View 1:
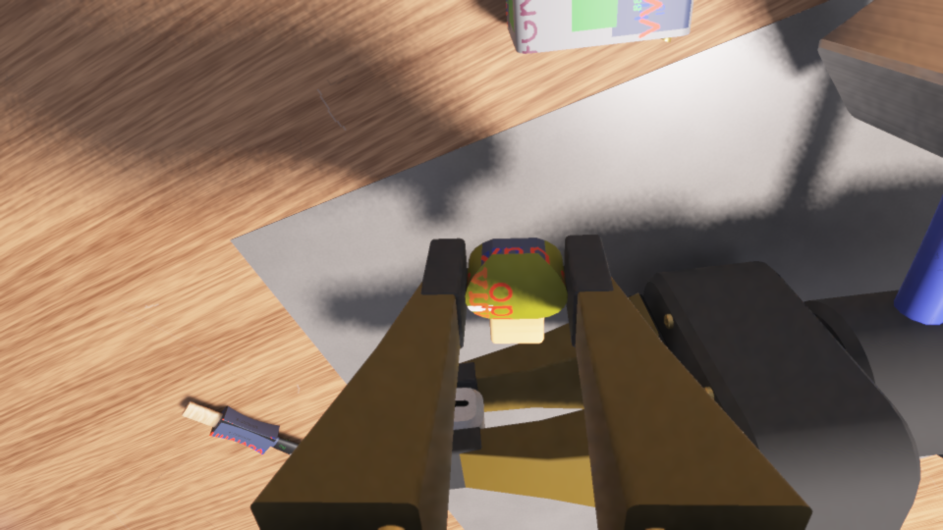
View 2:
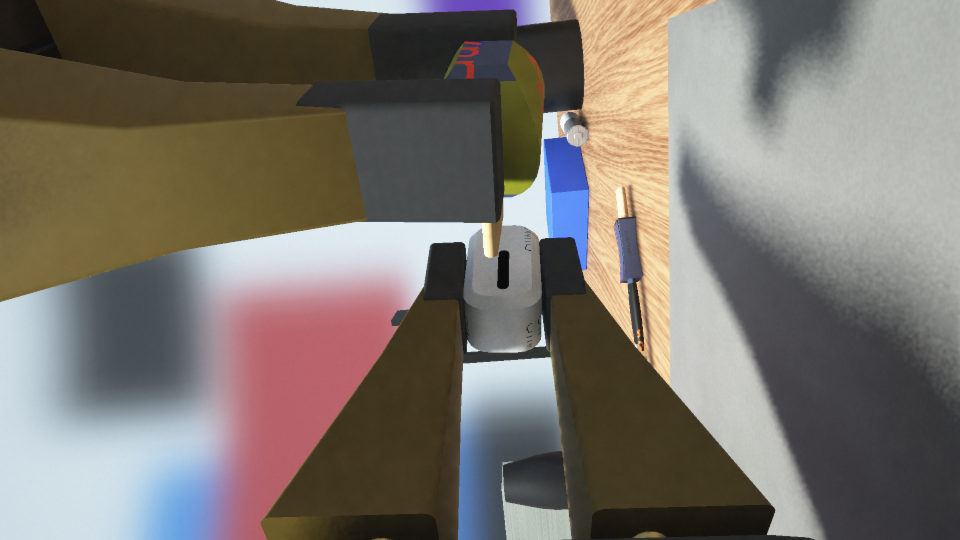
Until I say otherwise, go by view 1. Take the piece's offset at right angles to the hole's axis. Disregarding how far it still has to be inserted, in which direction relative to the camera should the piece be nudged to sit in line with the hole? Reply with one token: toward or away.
away
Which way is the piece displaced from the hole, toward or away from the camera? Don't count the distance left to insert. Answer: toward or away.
toward
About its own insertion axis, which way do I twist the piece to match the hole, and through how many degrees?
Counterclockwise, through 3 degrees.
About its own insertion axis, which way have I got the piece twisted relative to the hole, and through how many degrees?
Clockwise, through 3 degrees.
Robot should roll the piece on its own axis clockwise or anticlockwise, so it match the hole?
anticlockwise
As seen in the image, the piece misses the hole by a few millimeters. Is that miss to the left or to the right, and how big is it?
To the right, 24.1 mm
